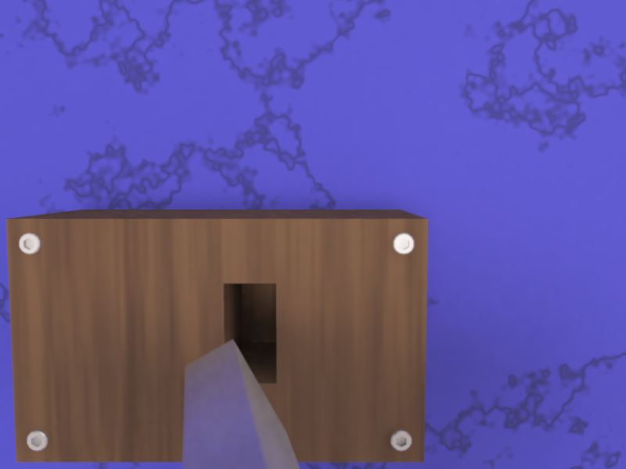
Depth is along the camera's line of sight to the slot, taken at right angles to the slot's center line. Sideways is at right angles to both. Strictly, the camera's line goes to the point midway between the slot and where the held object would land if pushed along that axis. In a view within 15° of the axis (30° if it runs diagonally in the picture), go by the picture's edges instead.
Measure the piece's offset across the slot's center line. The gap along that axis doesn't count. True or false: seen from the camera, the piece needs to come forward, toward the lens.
True

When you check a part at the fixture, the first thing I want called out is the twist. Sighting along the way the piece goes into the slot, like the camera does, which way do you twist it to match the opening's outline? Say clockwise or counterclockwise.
clockwise

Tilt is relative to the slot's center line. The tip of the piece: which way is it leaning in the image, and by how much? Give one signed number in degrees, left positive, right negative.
11°
